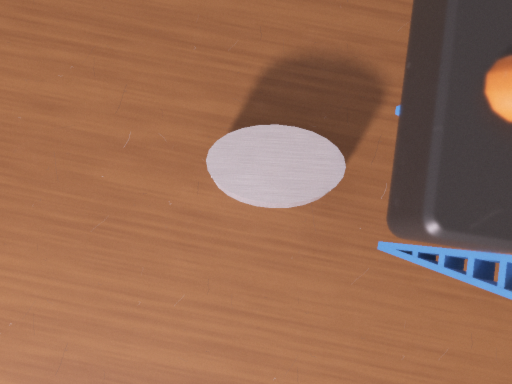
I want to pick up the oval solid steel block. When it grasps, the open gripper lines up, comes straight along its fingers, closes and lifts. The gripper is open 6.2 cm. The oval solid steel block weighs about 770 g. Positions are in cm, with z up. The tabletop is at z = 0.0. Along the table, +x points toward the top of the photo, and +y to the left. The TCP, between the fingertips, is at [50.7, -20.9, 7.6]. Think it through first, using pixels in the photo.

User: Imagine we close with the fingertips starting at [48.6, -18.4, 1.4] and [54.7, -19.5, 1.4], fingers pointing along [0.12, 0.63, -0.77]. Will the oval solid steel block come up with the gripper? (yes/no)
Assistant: Open fingertips: [327, 228] and [345, 125]
Their height above the table: 1.4 cm
Way in: clear.
The fingers overlap it by 0.9 cm from their tips.
They meet a corner or a slope.
That's too steep for friction to hold.
Answer: no
